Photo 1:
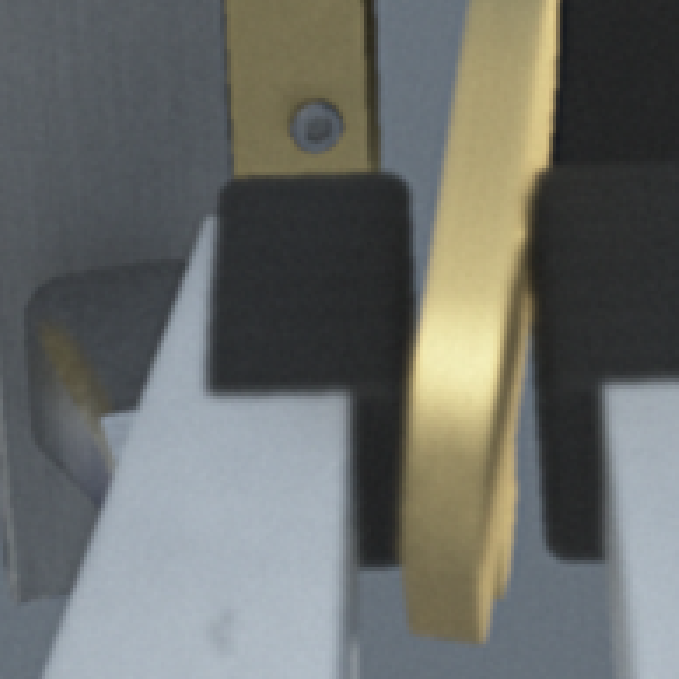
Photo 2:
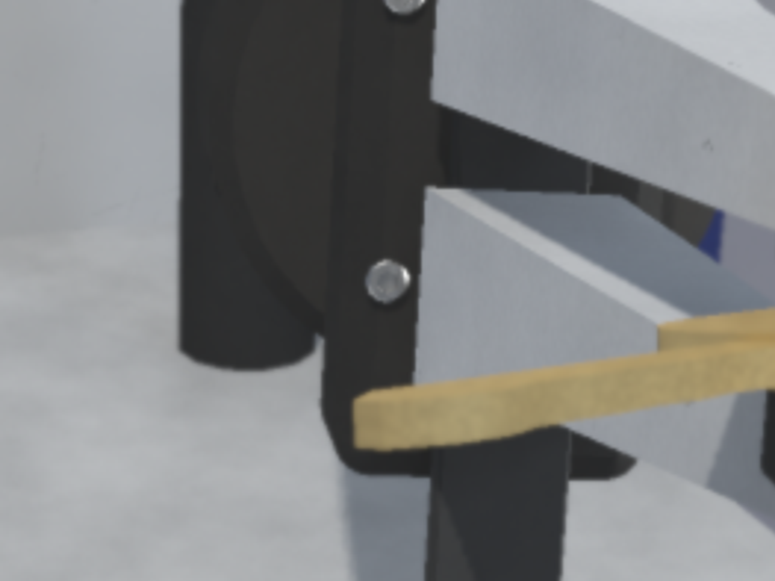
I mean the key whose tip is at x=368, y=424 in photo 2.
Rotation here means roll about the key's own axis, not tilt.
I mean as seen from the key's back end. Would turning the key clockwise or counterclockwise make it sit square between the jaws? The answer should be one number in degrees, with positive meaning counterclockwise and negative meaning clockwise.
+10
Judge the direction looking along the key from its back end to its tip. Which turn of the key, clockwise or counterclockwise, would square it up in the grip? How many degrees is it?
Counterclockwise, 10°
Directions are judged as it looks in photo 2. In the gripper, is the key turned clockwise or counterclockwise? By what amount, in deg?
Counterclockwise, 10°
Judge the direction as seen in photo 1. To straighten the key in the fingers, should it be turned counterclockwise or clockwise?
Counterclockwise
